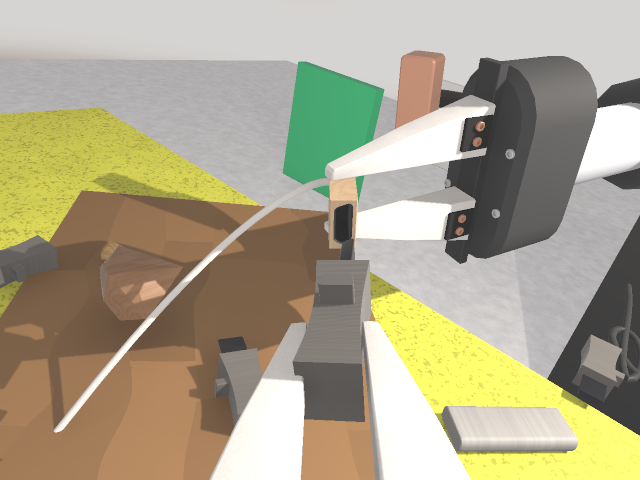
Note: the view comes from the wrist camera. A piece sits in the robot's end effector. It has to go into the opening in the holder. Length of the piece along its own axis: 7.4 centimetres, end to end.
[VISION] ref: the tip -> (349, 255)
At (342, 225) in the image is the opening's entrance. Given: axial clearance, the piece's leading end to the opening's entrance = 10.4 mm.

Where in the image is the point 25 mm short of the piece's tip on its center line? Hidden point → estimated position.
(344, 292)
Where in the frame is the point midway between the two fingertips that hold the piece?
(334, 328)
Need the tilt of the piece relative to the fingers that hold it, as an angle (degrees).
7.0°
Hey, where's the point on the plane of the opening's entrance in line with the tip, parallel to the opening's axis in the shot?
(348, 242)
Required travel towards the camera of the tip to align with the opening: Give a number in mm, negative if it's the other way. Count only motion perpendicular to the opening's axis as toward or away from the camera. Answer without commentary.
9.4
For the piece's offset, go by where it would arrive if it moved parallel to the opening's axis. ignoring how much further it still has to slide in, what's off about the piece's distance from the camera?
it's too far
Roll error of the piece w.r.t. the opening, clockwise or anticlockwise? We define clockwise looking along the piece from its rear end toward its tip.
Anticlockwise
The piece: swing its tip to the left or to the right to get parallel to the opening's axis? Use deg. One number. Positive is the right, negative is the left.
-6.8
